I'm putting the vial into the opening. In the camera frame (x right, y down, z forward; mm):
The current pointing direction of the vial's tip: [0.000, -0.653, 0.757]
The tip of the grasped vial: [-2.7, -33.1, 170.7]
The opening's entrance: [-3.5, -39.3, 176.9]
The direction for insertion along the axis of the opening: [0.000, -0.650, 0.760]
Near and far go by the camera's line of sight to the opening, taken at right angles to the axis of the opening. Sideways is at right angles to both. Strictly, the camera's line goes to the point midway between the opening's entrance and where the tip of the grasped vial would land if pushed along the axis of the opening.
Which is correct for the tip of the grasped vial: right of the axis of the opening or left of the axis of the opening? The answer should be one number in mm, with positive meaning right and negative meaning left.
+0.8

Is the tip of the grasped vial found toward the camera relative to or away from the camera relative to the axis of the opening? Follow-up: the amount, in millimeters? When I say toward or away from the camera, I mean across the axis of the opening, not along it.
away, 0.7 mm

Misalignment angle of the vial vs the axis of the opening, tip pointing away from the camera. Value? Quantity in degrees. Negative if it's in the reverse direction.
-0.2
